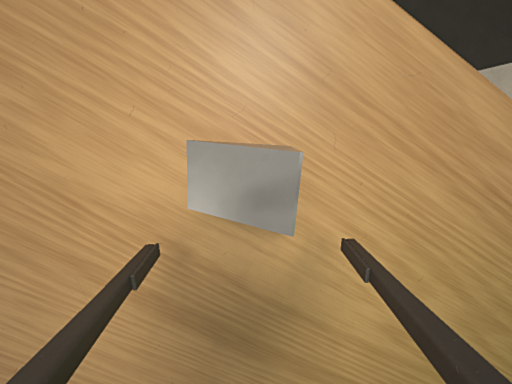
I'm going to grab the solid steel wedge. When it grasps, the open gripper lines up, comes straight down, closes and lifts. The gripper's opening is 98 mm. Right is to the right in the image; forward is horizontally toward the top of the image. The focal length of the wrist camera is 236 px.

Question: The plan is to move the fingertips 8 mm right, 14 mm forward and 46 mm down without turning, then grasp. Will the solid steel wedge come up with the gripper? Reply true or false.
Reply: false

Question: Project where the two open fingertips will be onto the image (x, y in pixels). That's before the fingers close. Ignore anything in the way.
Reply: (192, 199) and (329, 195)

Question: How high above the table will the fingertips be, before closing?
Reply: 19 mm
